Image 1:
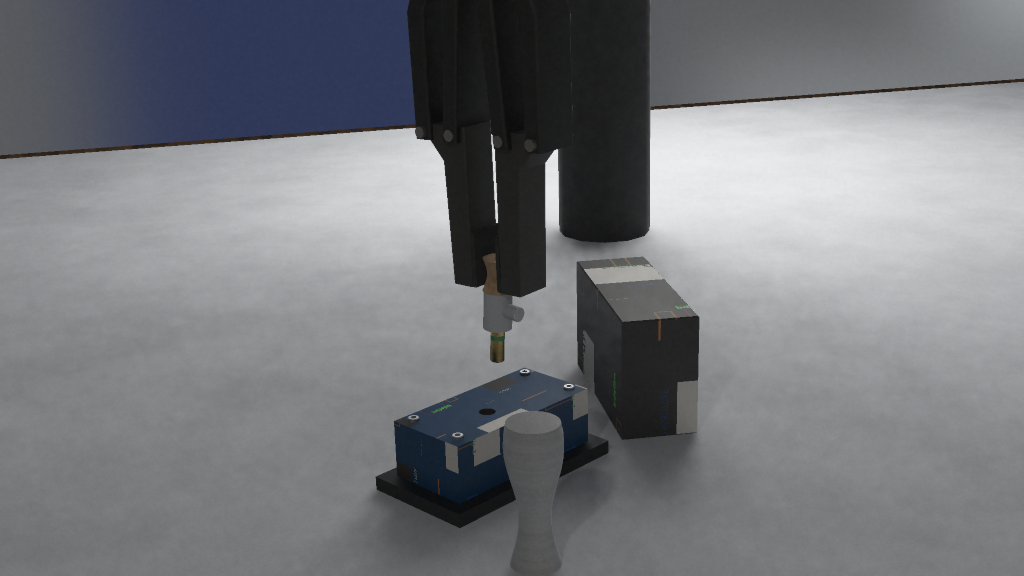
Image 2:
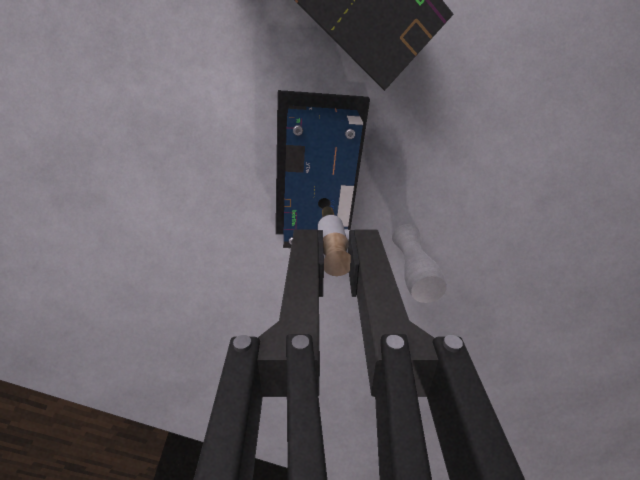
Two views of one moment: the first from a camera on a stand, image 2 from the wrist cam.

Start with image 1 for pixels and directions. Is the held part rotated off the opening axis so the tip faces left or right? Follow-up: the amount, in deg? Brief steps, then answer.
Tip at [497, 360]
20 mm back along its center line: [497, 313]
If it were straight, that would be at [495, 312]
The difference has a component of 2.0 px right
At about 2.54 px/mm, that's 2.0 / 2.54 = 0.8 mm
Its rear end leans asin(0.8 / 20) = 2° that way, so its tip points left
Final answer: left, 2°
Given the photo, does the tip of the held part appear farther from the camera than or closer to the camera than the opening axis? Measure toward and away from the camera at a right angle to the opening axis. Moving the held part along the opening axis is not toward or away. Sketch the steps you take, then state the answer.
Image 1: tip at [497, 360], opening at [487, 411]
Image 2: tip at [327, 211], opening at [324, 203]
Let g be the gap along the axis, d the offset away from image 1's camera, and s the offset to the right in image 1
s ≈ 4.7 mm
In image 1 it looks 20.2 mm out along the axis: 0.92 g + 0.4 d = 20.2
In image 2 it looks 4.0 mm out along the axis: 0.47 g - 0.72 d - 0.52 s = 4.0
Solving: g = 20.1 mm, d = 4.2 mm
Final answer: farther
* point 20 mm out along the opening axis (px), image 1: [485, 365]
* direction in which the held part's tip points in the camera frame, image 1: [-0.02, 0.94, 0.33]
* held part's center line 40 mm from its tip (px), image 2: [337, 259]
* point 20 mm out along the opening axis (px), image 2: [325, 222]
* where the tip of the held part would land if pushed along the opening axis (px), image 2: [325, 193]
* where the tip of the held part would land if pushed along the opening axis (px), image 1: [498, 407]
